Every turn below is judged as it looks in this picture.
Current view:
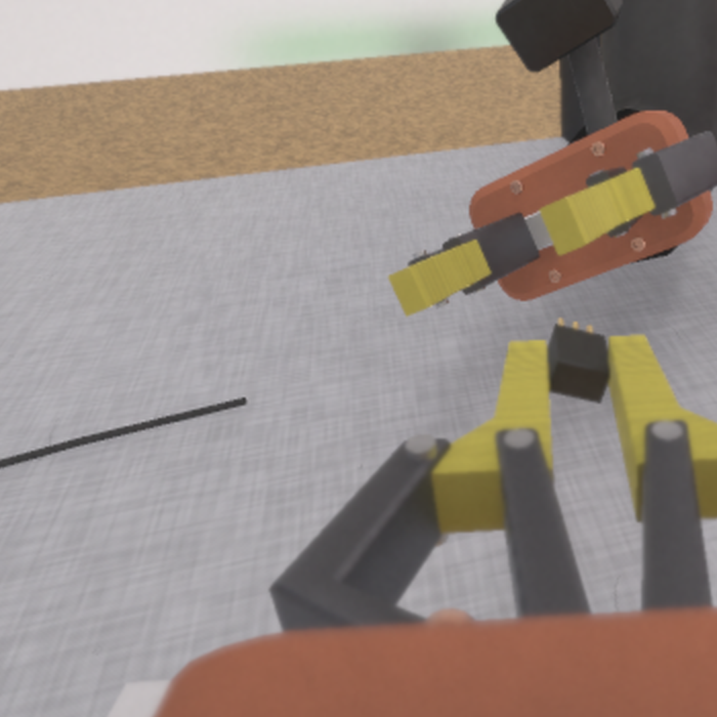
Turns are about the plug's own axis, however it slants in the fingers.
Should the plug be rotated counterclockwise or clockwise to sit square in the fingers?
counterclockwise
